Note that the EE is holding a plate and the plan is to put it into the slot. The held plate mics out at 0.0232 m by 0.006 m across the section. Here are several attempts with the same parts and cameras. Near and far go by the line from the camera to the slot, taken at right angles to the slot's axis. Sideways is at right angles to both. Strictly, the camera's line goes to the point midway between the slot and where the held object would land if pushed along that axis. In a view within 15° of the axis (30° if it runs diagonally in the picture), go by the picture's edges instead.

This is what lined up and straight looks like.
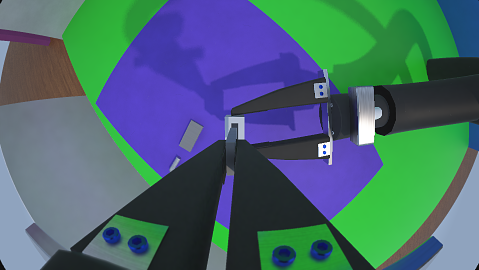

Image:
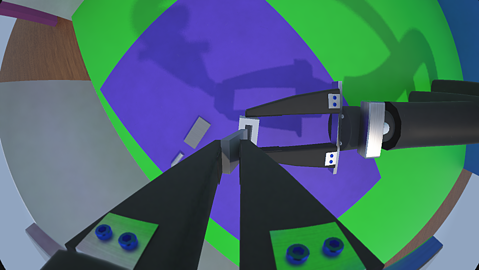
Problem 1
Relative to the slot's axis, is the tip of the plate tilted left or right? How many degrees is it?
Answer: Right, 15 deg
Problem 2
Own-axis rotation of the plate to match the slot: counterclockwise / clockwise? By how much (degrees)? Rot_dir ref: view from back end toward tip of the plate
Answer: Clockwise, 6 deg
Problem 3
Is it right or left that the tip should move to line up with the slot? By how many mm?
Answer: Right, 4 mm
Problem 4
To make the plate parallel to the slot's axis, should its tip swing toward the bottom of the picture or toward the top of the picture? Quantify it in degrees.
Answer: Up, 3 deg
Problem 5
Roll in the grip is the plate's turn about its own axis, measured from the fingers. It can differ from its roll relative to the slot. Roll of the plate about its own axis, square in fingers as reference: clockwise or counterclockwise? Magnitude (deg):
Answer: 0 deg
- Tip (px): x=244, y=141

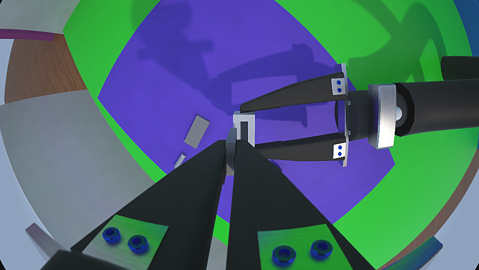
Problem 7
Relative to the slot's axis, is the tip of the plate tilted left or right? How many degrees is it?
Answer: Left, 2 deg
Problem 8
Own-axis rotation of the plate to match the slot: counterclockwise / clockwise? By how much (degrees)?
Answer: 0 deg
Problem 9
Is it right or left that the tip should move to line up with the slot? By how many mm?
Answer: Right, 8 mm
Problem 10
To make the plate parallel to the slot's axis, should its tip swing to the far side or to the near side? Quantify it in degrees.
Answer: Near side, 4 deg
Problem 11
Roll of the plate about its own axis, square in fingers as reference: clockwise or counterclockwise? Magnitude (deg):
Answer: 0 deg
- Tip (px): x=233, y=139

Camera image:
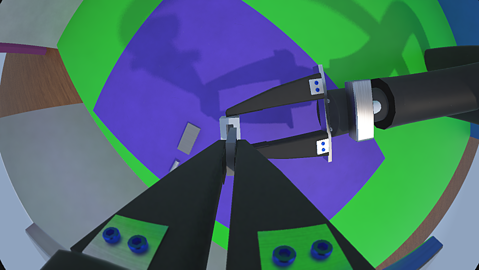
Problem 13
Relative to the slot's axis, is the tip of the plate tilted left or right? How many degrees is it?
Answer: 0 deg
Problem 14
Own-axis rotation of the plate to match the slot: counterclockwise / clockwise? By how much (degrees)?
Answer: Counterclockwise, 3 deg
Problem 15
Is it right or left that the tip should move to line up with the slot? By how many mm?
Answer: Left, 4 mm
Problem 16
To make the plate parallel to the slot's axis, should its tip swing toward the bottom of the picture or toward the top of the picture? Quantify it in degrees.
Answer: 0 deg
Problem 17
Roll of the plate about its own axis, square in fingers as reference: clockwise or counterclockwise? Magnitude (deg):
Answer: 0 deg
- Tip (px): x=233, y=139

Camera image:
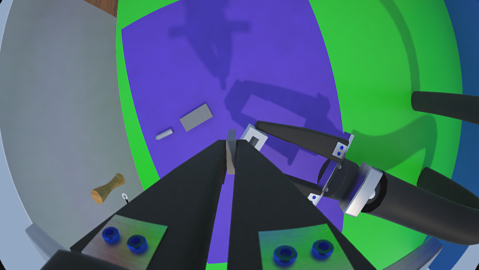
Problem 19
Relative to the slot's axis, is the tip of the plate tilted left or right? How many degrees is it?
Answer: Left, 1 deg
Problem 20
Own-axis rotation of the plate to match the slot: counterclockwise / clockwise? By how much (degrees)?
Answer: Clockwise, 31 deg
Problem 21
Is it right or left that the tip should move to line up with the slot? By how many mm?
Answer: Right, 16 mm
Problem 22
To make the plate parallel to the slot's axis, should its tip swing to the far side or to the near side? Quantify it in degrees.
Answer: Near side, 3 deg
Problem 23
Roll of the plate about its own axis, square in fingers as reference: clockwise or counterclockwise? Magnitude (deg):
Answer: 0 deg
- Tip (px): x=232, y=141

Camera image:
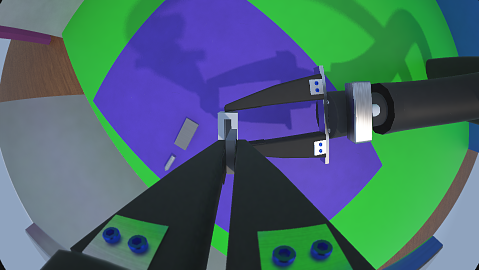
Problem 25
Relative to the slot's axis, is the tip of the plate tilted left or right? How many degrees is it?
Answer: 0 deg
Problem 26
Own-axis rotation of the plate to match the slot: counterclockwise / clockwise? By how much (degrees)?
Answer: Clockwise, 1 deg
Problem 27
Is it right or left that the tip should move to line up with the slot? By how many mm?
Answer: Left, 7 mm
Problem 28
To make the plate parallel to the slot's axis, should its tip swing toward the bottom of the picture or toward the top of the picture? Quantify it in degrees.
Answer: Up, 2 deg
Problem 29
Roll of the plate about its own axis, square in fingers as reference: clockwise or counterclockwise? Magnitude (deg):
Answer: 0 deg
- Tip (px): x=233, y=141

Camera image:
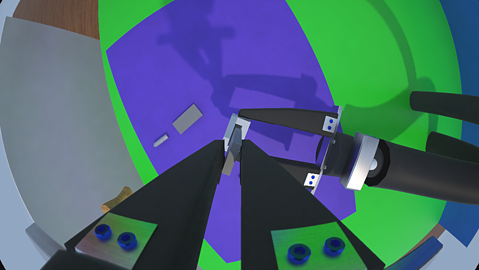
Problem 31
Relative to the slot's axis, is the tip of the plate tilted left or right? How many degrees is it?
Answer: 0 deg
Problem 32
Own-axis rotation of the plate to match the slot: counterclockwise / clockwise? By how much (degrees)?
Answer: 0 deg
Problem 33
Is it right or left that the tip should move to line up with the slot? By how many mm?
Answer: 0 mm
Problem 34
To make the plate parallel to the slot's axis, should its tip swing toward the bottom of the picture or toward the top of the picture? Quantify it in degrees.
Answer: 0 deg
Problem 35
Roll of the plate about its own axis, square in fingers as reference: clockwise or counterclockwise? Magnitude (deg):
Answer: Clockwise, 21 deg
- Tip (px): x=234, y=139

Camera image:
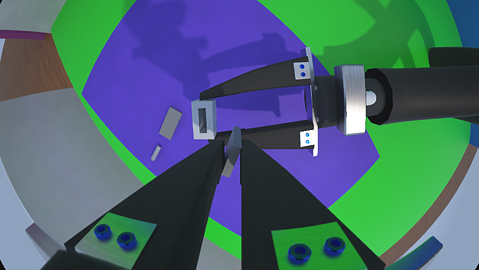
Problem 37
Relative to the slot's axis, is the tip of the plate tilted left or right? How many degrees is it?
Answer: Left, 1 deg
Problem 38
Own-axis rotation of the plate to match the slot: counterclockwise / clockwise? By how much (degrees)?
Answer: Counterclockwise, 21 deg
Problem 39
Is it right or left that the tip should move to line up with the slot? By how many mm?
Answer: Left, 33 mm
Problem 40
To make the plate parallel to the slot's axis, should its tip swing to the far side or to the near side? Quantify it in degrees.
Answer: Near side, 1 deg
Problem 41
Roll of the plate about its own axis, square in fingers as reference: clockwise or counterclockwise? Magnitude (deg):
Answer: Clockwise, 21 deg
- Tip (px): x=233, y=137
